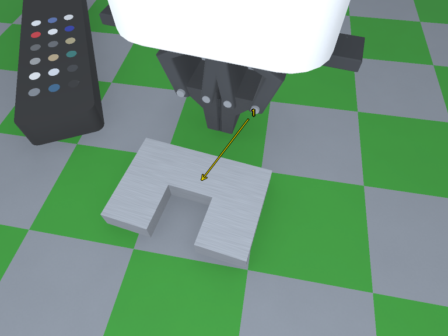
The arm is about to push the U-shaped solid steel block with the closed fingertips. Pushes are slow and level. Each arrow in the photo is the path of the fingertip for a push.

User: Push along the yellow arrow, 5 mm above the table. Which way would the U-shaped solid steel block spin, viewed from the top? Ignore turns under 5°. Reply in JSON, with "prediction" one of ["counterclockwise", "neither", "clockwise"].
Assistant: {"prediction": "neither"}

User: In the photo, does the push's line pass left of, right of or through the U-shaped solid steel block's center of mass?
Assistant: Through it

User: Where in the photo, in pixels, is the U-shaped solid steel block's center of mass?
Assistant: [192, 192]

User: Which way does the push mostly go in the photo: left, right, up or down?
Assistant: down
